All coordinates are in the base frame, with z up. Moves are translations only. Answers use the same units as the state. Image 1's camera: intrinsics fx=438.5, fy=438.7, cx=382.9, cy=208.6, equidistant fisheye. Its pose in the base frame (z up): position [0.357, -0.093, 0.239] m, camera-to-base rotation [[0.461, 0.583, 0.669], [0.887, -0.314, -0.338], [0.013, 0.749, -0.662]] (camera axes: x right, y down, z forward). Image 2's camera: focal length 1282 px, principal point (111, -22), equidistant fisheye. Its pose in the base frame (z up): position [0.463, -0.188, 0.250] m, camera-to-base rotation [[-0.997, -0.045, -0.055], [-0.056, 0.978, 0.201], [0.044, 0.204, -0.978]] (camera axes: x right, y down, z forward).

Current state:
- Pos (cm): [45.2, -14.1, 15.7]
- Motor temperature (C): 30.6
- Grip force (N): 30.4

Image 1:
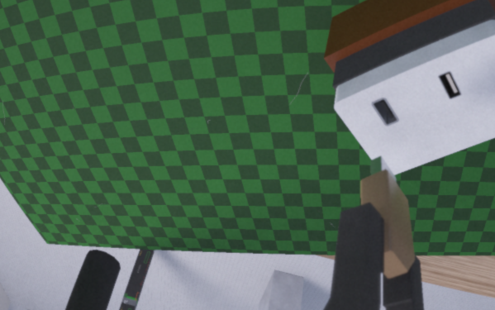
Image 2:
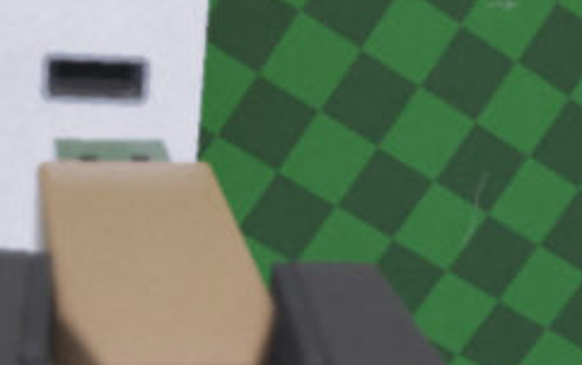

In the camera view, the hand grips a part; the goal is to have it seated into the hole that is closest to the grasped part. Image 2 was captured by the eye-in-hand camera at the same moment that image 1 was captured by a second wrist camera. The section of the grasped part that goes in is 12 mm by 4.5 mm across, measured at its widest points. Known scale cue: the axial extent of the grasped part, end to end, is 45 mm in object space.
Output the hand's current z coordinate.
15.7
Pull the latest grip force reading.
30.4 N
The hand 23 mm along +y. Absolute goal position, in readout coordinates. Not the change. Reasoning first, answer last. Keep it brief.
Now at [45.2, -14.1, 15.7]
Move by [0.0, 2.3, 0.0]
x: 45.2 + 0.0 = 45.2
y: -14.1 + 2.3 = -11.8
z: 15.7 + 0.0 = 15.7
So: [45.2, -11.8, 15.7]
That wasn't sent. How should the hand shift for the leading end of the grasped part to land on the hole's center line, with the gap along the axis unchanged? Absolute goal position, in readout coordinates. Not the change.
[45.2, -14.0, 15.7]
